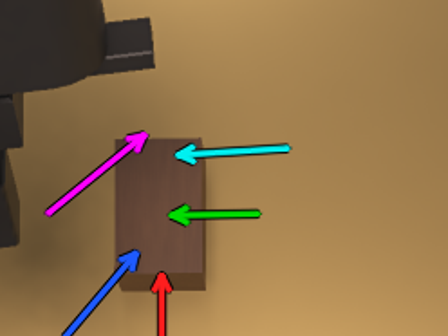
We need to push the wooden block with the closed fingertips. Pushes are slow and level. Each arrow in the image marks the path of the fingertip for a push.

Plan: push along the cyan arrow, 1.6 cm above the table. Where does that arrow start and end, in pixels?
From (287, 148) to (178, 154)

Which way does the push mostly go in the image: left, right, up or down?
left

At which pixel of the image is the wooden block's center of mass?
(161, 215)

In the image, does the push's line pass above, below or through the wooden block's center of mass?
Above it

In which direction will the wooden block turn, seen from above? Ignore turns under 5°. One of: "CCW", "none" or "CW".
CCW
